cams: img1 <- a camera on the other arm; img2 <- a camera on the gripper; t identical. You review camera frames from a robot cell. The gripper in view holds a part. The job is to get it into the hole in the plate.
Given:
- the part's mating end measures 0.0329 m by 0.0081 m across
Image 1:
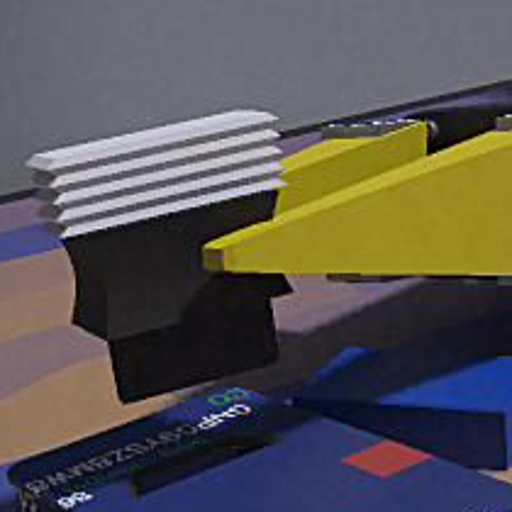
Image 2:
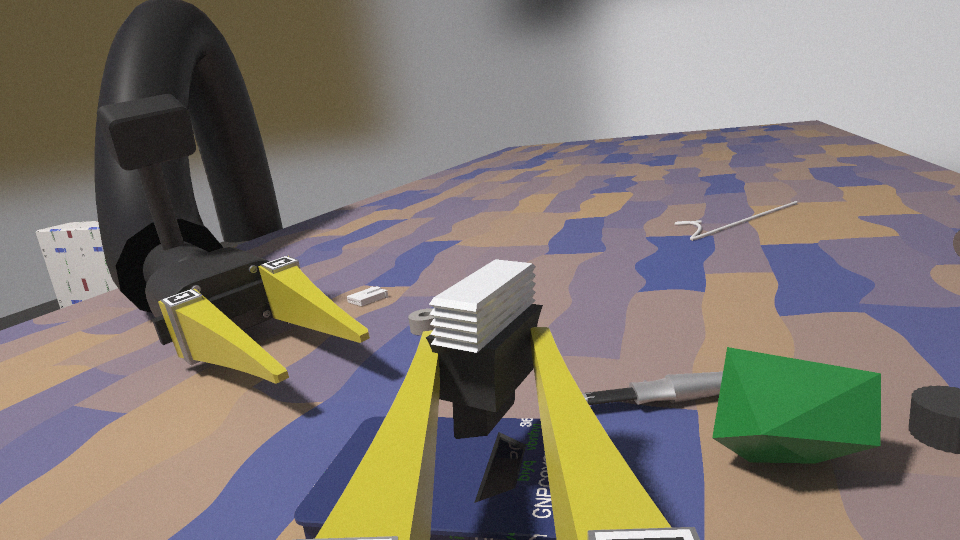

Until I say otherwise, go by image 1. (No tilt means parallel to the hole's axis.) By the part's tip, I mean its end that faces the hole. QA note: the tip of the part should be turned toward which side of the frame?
Left
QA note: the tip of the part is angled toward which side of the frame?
Right
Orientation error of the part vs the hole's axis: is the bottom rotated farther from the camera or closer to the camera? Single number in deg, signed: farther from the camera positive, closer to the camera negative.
-4.4
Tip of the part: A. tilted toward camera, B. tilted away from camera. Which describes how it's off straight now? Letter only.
A
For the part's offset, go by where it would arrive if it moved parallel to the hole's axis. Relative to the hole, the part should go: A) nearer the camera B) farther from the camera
B
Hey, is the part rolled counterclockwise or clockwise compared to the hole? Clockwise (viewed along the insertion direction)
clockwise
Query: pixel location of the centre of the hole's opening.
[196, 460]
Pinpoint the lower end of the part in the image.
[193, 380]
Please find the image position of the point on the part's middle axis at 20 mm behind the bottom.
[175, 276]
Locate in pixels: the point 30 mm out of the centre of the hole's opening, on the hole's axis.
[177, 313]
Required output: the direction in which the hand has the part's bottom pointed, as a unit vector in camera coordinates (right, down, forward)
[0.17, 0.91, 0.38]
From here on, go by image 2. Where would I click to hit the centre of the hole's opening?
[504, 464]
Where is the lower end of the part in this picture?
[490, 416]
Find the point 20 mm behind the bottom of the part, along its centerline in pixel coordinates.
[488, 358]
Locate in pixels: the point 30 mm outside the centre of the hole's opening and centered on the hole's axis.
[494, 380]
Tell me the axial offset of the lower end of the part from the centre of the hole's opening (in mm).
17
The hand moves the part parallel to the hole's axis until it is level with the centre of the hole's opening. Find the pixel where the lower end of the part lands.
[495, 464]
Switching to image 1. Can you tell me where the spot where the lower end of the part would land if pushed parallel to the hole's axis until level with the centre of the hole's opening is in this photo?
[204, 464]
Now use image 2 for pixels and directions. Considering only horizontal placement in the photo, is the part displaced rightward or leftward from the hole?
It's displaced leftward.
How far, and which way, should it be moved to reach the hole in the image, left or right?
3 mm right
